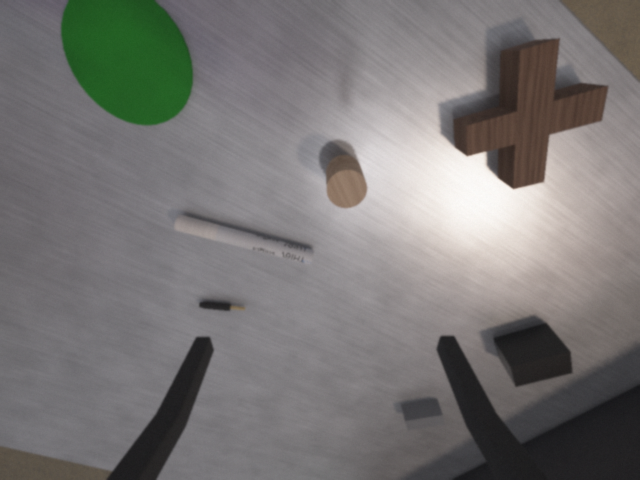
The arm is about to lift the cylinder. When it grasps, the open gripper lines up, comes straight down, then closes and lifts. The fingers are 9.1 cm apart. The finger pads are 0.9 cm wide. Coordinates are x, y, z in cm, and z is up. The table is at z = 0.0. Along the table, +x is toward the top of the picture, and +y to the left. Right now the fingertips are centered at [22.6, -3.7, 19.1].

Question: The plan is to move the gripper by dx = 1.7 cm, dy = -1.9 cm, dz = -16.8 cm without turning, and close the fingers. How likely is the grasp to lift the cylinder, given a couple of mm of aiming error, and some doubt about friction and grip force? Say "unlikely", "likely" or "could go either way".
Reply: could go either way

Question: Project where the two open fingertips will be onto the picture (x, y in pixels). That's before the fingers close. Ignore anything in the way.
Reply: [291, 168] and [399, 167]

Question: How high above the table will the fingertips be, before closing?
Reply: 2.3 cm

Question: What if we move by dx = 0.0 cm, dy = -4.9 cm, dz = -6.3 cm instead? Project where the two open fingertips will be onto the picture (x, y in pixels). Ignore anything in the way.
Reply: [330, 255] and [487, 254]

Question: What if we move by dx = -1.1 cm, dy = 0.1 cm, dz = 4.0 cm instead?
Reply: [177, 471] and [470, 472]

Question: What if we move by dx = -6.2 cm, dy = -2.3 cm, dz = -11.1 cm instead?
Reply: [296, 284] and [406, 283]

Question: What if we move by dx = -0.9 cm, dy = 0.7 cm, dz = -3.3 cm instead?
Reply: [222, 303] and [399, 302]
